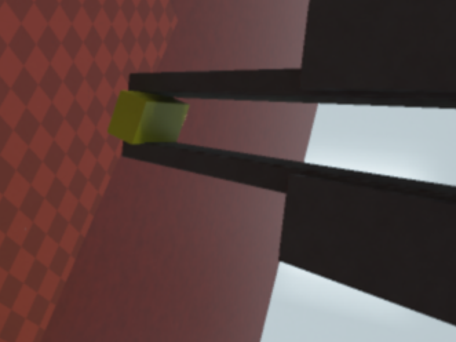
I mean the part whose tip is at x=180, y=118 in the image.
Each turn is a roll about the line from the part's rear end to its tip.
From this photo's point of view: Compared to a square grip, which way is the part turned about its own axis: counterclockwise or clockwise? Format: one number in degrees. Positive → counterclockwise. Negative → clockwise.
-16
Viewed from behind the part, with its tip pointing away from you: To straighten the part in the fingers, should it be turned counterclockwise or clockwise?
counterclockwise
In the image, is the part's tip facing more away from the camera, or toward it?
away
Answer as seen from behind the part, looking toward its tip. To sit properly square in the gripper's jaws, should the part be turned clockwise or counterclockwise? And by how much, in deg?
counterclockwise, 16°
